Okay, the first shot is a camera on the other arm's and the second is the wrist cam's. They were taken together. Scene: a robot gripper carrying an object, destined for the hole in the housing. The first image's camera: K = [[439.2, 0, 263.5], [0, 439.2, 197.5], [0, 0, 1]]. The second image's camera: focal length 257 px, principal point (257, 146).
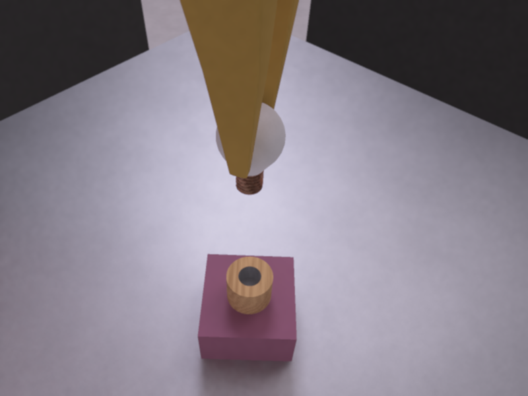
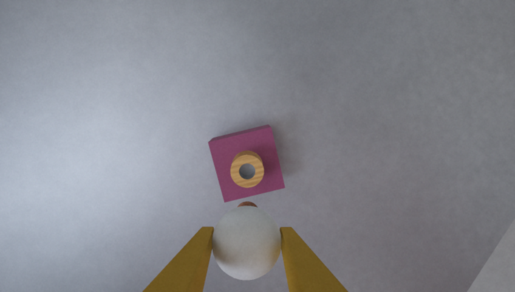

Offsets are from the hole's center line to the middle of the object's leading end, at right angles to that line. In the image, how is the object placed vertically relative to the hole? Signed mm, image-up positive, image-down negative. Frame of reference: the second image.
-1.6 mm
